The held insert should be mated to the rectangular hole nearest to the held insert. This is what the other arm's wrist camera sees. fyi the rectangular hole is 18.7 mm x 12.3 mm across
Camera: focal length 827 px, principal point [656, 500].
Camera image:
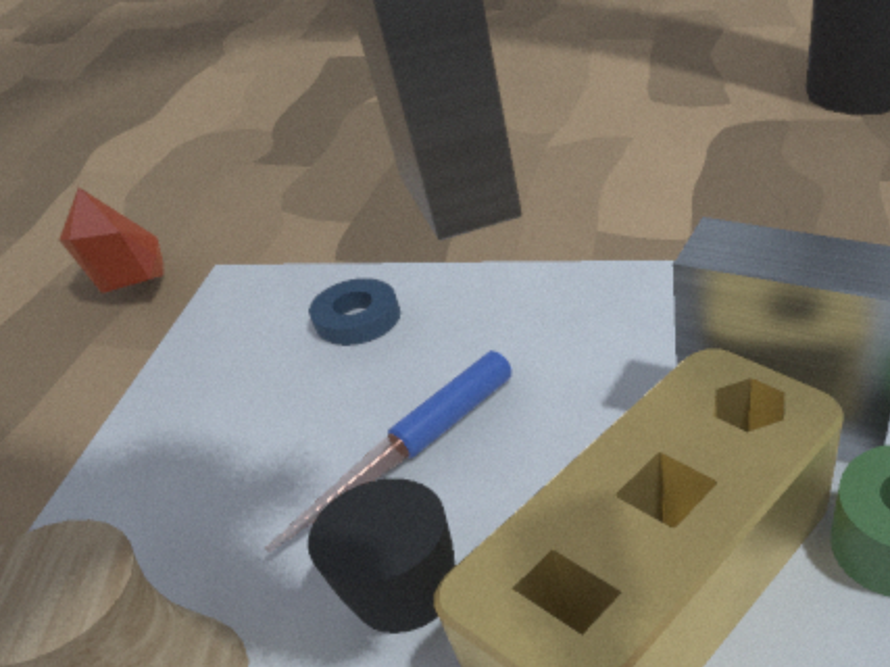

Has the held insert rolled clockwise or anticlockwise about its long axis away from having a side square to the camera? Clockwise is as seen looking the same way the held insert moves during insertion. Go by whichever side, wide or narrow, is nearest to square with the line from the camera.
Anticlockwise

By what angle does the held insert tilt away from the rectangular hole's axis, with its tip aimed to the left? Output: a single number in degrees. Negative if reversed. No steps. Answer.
0

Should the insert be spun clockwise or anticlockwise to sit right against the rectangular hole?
anticlockwise

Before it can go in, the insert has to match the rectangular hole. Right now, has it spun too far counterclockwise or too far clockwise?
clockwise

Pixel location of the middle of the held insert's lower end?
[459, 199]

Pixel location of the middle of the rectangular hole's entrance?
[566, 590]

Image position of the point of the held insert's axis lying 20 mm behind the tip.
[416, 20]

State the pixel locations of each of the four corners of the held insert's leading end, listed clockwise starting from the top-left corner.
[401, 180], [478, 160], [522, 218], [439, 243]

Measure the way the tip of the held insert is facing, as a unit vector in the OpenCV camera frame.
[0.05, 0.66, 0.75]

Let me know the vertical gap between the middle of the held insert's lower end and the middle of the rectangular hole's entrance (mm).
83.8 mm

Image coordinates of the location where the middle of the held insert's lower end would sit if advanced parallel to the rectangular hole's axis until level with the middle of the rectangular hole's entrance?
[554, 590]
